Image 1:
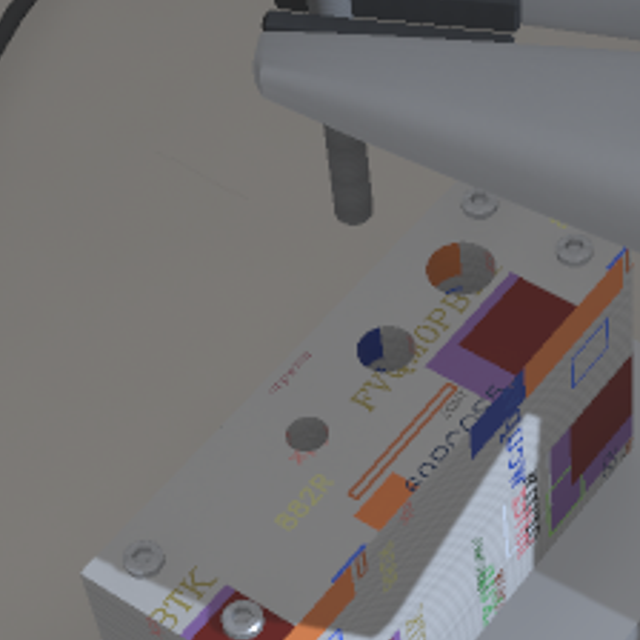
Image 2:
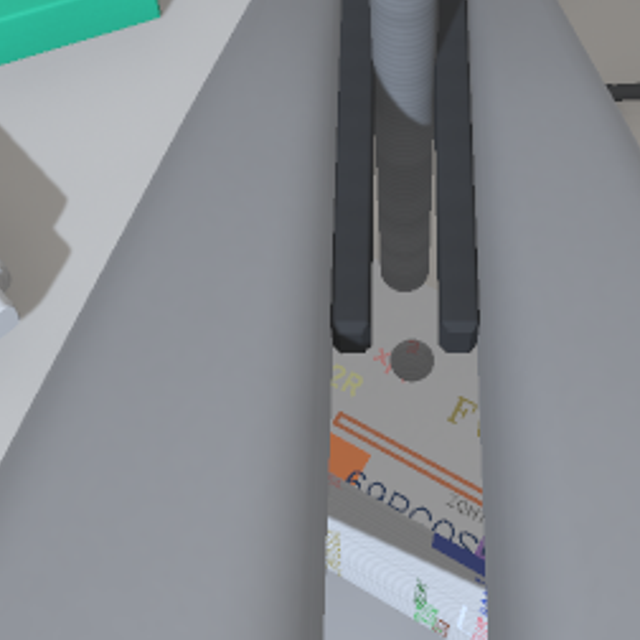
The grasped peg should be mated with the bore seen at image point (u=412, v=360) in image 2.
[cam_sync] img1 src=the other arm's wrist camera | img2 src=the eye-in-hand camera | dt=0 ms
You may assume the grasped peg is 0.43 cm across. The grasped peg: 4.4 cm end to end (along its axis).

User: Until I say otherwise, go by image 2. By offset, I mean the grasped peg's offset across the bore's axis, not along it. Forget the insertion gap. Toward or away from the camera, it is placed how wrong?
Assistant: Too much toward the camera
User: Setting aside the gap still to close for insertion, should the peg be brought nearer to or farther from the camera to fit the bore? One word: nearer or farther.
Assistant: farther
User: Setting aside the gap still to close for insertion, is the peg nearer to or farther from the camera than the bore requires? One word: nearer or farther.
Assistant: nearer
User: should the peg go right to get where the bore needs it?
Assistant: yes
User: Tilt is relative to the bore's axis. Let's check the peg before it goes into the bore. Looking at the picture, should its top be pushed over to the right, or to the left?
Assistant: Right
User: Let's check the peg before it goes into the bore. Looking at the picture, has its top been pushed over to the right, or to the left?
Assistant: Left
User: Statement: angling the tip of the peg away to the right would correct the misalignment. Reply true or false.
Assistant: false
